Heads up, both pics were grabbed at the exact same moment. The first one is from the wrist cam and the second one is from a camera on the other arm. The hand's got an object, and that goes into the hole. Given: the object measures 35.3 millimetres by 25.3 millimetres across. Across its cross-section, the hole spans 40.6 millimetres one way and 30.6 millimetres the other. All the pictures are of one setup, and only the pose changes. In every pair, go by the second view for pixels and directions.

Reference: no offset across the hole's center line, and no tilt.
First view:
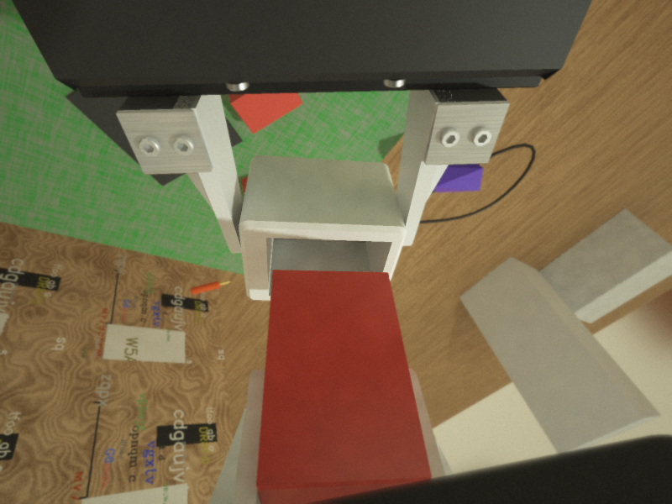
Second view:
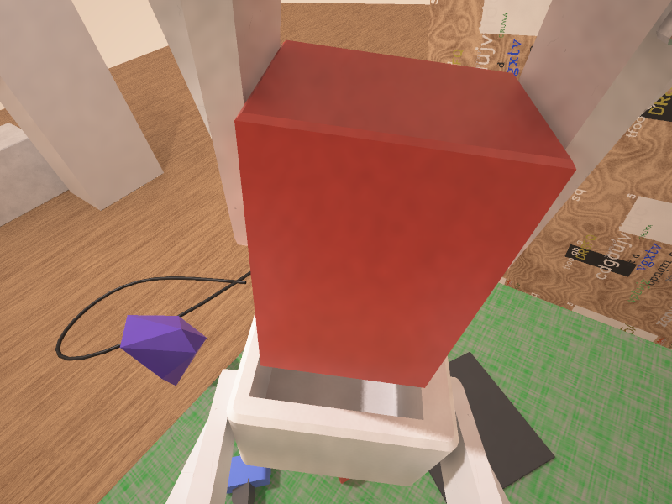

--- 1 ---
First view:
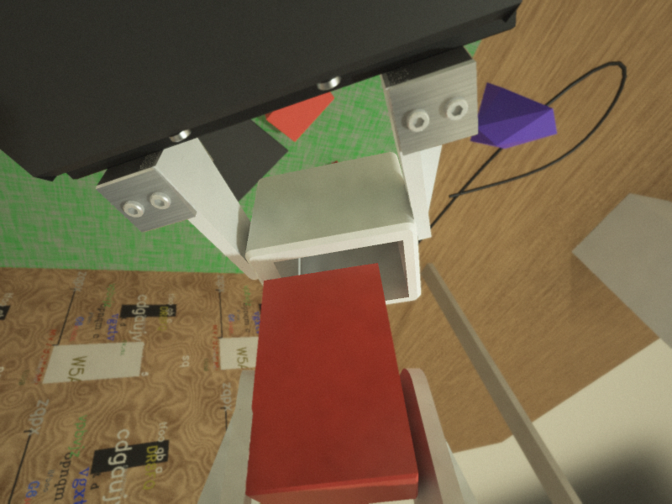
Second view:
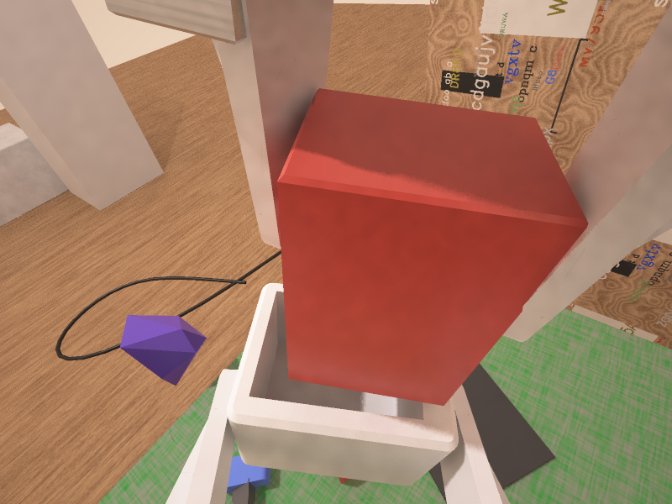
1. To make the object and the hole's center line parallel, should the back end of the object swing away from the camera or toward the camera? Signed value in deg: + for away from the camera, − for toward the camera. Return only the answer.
1.4
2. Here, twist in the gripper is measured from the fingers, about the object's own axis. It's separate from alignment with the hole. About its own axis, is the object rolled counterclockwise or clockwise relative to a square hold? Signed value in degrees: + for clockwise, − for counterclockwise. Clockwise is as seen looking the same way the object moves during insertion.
-15.5
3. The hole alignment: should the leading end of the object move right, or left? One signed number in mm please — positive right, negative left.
-6.4
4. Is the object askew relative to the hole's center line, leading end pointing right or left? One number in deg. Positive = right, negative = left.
1.4
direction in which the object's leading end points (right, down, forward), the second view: [-0.07, 0.67, 0.74]

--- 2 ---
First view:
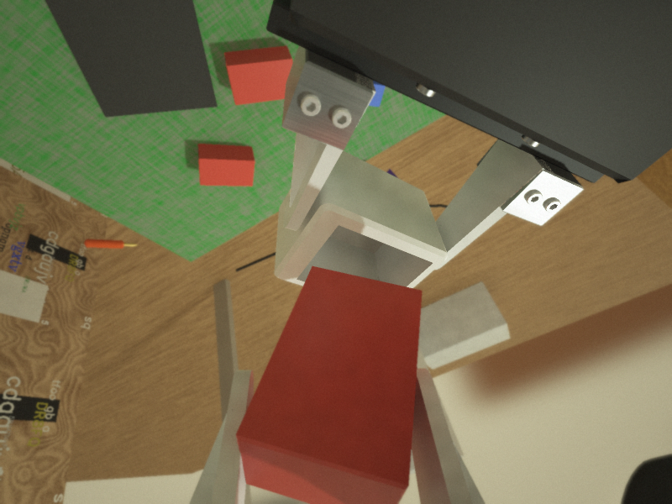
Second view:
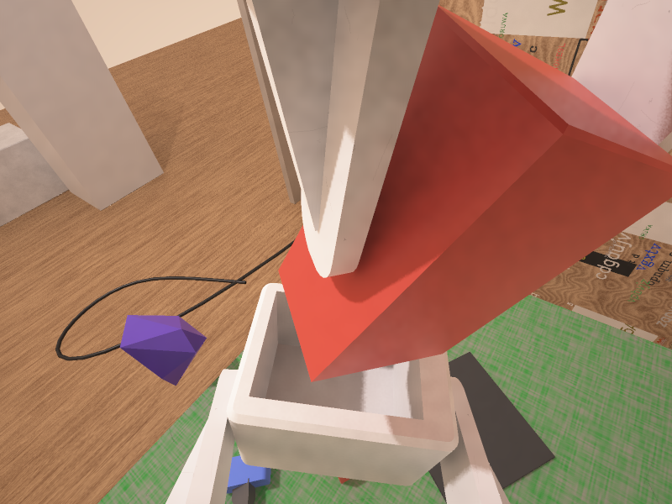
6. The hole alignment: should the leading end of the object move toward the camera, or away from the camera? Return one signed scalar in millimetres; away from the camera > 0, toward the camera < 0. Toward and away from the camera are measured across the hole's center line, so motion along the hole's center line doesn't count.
-1.2
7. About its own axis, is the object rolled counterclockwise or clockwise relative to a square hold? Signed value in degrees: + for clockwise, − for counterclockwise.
-1.0
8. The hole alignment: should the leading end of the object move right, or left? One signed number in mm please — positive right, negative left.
-2.7
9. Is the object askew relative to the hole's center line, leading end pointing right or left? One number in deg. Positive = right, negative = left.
-18.7
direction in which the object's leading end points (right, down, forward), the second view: [-0.42, 0.61, 0.66]
